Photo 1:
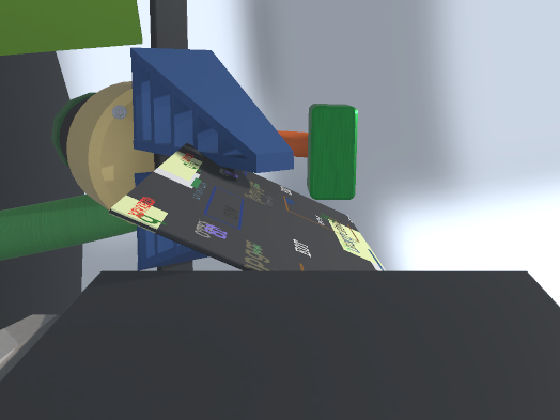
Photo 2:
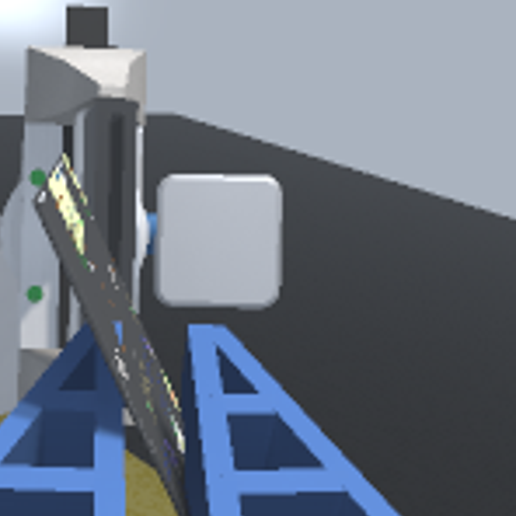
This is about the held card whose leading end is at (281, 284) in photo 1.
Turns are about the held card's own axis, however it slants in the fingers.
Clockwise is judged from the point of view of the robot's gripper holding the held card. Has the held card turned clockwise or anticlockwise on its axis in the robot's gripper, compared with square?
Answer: Anticlockwise

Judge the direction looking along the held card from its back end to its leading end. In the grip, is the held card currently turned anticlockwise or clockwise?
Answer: Anticlockwise

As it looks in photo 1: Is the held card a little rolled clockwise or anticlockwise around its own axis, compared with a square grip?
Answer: Clockwise

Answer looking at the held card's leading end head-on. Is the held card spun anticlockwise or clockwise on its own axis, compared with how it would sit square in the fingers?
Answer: Clockwise
